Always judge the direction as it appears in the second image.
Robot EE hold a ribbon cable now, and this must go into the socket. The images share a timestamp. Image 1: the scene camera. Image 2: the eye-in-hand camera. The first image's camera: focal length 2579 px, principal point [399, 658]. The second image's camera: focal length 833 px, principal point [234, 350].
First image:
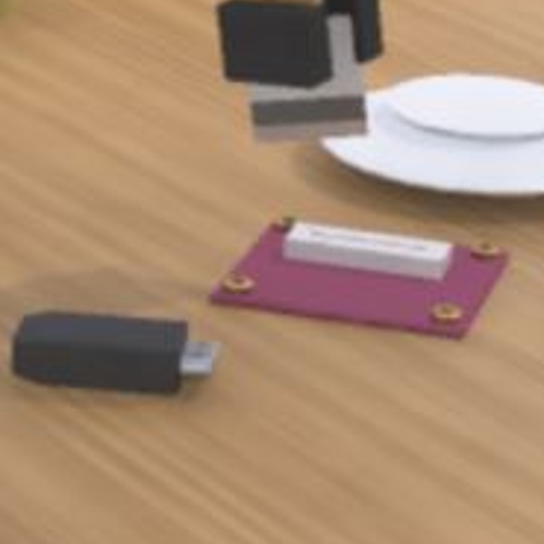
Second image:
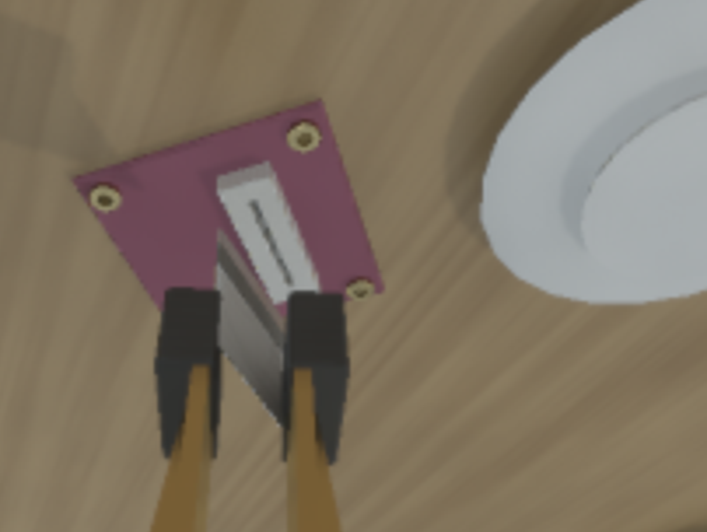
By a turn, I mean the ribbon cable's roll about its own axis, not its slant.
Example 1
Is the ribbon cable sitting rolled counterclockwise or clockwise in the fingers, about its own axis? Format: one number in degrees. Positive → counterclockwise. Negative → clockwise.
29
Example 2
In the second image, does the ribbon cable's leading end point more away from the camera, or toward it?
away
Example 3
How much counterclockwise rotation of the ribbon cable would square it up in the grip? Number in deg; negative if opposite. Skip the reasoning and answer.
-29
